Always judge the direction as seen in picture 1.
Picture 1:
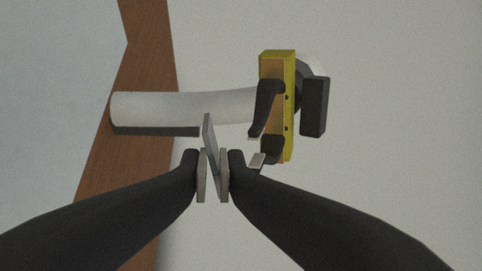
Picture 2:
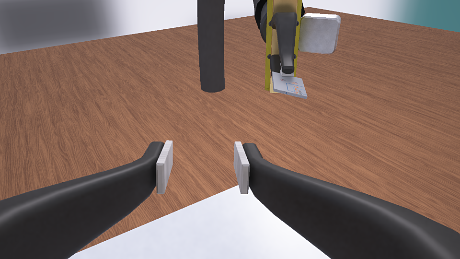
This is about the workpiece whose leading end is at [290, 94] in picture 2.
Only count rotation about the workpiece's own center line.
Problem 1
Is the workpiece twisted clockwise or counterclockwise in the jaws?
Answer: counterclockwise
